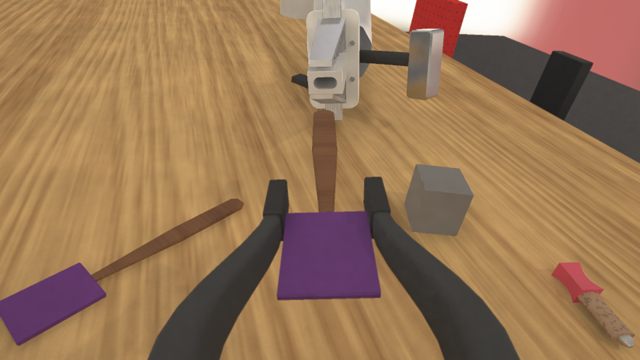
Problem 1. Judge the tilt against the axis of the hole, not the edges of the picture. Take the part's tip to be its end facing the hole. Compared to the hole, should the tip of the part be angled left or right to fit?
Right.
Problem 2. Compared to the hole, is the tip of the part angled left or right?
Left.
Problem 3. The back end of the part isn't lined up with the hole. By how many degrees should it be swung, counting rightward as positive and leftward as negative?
-7°
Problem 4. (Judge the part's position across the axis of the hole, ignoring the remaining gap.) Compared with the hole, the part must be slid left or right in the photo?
Left
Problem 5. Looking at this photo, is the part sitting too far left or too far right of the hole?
It's sitting too far right.
